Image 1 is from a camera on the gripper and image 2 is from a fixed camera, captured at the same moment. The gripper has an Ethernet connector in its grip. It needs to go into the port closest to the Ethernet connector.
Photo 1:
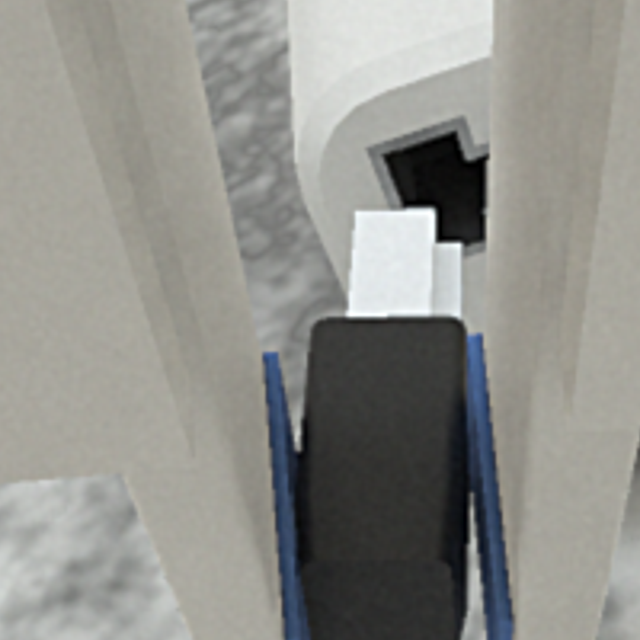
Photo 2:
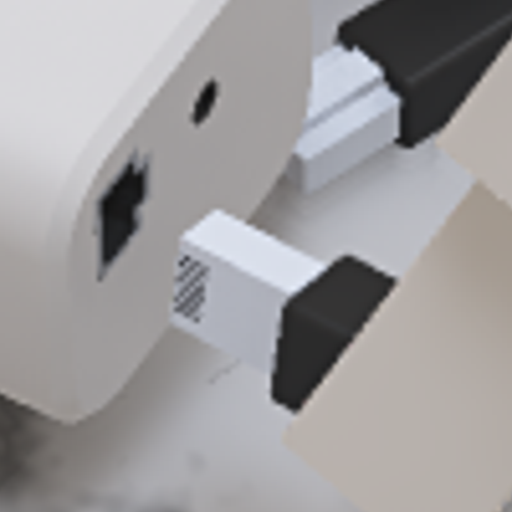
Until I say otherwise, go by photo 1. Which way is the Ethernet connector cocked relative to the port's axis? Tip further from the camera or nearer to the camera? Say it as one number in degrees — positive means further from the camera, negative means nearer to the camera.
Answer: 1
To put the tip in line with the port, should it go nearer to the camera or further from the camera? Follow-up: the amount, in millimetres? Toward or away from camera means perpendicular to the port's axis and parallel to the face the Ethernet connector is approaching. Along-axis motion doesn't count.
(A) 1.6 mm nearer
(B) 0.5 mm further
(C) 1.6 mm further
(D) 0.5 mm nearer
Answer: C
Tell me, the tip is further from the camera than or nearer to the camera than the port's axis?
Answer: Nearer
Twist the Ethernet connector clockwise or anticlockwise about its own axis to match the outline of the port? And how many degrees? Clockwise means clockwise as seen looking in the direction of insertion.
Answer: 15 degrees anticlockwise
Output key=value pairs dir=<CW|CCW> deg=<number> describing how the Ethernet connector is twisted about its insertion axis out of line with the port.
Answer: dir=CW deg=15
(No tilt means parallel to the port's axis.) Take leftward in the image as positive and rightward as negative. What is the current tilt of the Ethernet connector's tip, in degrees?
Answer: -6°
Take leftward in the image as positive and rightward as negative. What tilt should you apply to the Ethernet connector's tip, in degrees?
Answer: 6°
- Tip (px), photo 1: (399, 266)
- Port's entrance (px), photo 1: (439, 197)
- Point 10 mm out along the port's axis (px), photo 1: (447, 265)
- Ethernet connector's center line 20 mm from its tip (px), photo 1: (390, 423)
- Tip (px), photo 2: (191, 265)
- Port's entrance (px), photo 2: (118, 215)
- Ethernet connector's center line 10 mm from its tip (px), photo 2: (268, 305)
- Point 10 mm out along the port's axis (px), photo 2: (198, 250)
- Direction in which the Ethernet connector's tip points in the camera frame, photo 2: [-0.79, -0.43, 0.43]
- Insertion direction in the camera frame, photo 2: [-0.85, -0.39, 0.36]
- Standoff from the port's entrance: 11.5 mm
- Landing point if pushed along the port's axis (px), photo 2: (99, 223)
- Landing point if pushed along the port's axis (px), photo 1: (391, 187)
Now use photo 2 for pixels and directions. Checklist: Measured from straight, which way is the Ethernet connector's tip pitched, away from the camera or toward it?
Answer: The tip is pitched 4° away from the camera.
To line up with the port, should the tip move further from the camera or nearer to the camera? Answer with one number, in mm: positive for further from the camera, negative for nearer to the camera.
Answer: 4.2
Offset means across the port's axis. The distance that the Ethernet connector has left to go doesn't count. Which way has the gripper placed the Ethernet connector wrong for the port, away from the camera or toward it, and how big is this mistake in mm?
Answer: Toward the camera, 4.2 mm.
